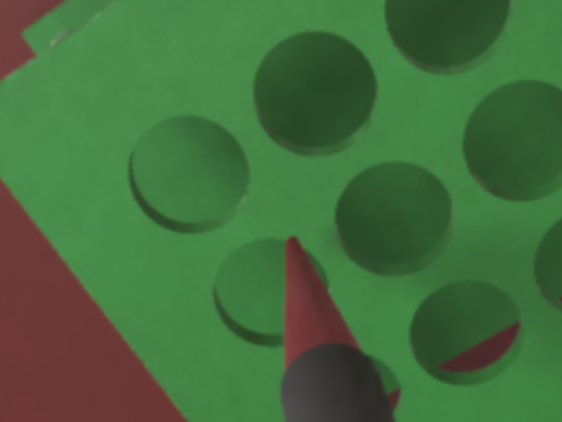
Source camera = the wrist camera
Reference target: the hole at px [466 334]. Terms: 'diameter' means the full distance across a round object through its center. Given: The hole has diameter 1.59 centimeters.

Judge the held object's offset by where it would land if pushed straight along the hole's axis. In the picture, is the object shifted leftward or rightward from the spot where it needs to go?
It's shifted leftward.

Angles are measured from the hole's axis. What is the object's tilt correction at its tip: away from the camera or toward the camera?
The tip needs 3° toward the camera.

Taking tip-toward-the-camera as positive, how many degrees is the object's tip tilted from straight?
-3 degrees

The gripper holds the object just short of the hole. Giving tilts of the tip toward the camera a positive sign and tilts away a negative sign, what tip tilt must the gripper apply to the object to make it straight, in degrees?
+3°

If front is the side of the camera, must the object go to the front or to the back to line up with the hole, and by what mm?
To the back, 19 mm.

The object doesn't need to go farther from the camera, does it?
Yes, it does.

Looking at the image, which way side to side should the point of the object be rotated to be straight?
Right

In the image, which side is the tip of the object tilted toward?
Left
